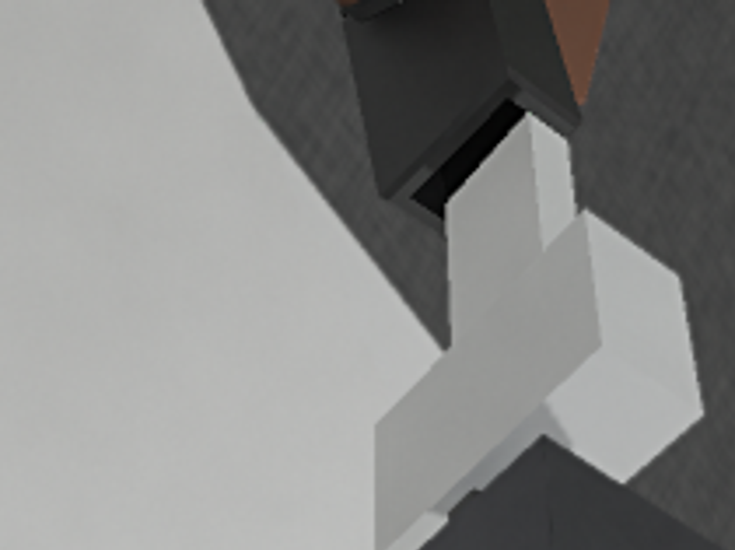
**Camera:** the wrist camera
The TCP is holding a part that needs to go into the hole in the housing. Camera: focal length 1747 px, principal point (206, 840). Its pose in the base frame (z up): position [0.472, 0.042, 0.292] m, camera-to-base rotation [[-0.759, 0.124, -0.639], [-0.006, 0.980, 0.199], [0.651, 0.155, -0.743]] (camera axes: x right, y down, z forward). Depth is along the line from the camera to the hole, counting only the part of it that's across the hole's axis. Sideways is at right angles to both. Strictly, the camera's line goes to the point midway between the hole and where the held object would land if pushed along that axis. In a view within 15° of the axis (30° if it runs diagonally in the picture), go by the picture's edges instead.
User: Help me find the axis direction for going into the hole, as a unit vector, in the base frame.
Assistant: [-0.38, -0.72, -0.58]
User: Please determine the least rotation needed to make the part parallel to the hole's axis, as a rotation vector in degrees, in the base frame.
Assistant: [-1, -6, 8]
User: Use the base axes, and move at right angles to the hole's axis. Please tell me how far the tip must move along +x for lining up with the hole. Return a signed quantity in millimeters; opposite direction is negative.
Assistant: 0.1
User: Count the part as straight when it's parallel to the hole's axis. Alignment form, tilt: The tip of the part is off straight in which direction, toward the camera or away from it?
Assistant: The tip is off straight by 8° away from the camera.
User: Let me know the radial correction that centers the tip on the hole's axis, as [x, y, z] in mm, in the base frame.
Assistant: [0.1, 0.9, -1.2]
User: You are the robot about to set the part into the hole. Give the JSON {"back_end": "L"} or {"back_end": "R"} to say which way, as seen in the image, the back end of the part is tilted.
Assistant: {"back_end": "L"}
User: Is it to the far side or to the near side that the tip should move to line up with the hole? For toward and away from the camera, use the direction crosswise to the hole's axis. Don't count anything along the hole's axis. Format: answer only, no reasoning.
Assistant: Far side
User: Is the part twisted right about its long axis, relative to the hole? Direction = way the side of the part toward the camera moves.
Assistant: No
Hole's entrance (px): (480, 164)
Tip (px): (505, 170)
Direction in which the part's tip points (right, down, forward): [0.06, -0.79, 0.61]
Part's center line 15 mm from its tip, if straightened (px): (554, 351)
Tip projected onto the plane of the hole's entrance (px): (498, 145)
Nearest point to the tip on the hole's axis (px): (486, 190)
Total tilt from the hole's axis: 10°
